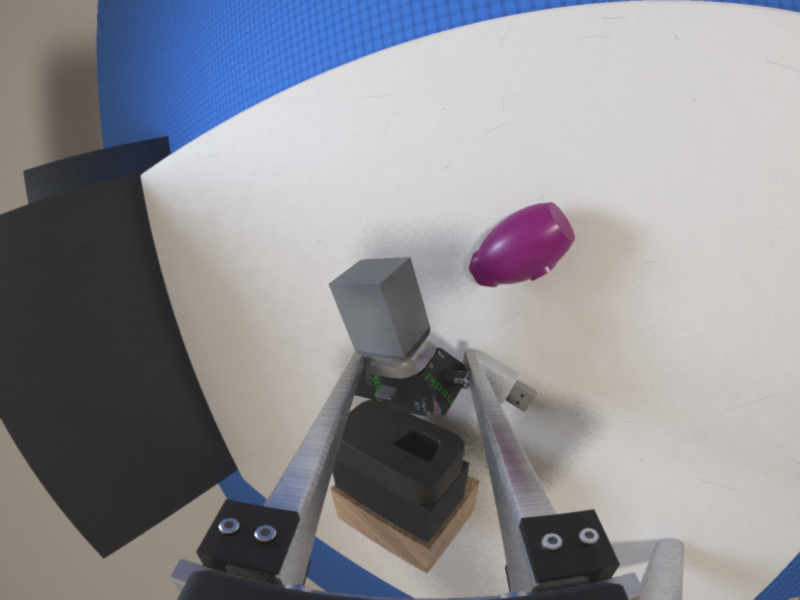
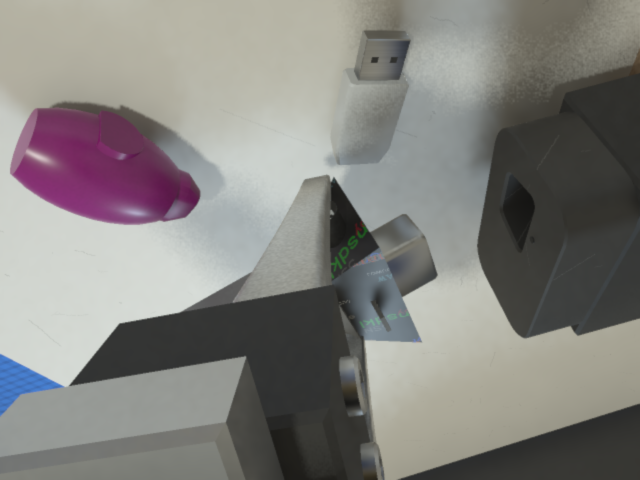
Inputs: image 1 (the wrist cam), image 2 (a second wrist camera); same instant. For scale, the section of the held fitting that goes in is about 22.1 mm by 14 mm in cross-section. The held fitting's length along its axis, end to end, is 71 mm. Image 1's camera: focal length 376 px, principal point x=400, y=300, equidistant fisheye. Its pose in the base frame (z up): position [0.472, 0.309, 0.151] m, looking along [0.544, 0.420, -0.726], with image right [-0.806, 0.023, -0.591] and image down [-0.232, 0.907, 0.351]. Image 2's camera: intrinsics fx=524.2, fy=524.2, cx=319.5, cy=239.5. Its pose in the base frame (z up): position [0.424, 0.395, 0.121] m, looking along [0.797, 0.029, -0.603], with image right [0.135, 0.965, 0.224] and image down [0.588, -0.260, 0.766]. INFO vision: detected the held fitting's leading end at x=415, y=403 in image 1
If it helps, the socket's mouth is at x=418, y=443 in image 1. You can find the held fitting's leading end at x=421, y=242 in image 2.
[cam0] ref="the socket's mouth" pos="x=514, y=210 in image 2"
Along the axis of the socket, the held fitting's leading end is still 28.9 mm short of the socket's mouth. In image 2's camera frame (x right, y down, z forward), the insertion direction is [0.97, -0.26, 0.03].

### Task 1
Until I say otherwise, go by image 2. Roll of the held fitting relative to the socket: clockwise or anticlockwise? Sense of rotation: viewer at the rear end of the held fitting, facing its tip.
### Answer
Anticlockwise
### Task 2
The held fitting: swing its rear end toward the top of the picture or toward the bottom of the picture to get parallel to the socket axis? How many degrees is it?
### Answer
Up, 14°
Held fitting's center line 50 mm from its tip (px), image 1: x=384, y=316
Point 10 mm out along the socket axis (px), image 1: x=419, y=430
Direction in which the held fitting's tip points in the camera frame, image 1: [0.27, 0.86, 0.43]
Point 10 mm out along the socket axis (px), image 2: x=482, y=219
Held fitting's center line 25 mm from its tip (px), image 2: x=346, y=284
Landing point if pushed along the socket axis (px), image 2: x=515, y=216
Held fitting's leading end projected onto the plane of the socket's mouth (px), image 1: x=415, y=444
